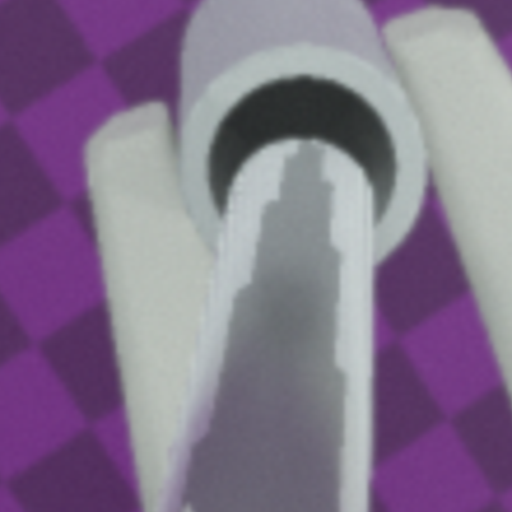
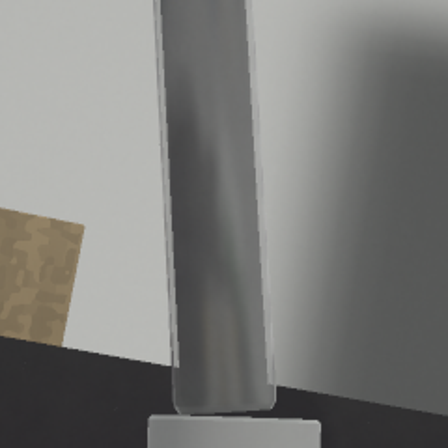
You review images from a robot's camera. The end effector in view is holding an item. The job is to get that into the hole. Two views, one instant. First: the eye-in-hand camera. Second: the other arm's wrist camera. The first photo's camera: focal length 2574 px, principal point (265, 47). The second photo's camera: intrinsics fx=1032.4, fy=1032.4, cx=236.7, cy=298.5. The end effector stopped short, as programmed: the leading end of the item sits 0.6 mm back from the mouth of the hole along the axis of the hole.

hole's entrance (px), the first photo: (302, 168)
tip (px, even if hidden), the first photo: (301, 207)
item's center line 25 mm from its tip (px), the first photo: (288, 311)
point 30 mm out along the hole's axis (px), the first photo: (320, 263)
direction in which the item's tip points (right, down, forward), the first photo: [0.05, -0.21, 0.98]
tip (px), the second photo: (225, 411)
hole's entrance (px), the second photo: (234, 417)
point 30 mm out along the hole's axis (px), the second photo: (243, 150)
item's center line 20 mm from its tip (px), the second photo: (215, 226)
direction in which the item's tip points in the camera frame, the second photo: [0.06, 0.99, -0.09]
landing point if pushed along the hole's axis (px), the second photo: (225, 417)
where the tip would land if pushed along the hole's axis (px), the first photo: (301, 205)

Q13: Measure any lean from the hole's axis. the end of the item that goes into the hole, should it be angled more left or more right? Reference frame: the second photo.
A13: left

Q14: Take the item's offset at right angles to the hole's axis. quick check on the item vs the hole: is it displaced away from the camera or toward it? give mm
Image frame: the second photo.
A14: toward the camera, 2.6 mm

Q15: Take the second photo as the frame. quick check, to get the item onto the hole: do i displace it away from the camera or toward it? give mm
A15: away from the camera, 2.6 mm

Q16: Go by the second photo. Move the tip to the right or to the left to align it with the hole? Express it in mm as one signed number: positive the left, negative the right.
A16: -1.0

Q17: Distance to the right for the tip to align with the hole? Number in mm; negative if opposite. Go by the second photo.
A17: 1.0

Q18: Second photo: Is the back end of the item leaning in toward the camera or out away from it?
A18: toward

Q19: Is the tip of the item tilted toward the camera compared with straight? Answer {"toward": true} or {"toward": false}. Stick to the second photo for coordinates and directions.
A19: {"toward": false}

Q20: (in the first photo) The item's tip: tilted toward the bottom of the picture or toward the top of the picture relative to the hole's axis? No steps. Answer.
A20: up

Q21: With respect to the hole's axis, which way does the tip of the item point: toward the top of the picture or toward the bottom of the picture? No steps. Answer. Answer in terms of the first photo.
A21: up
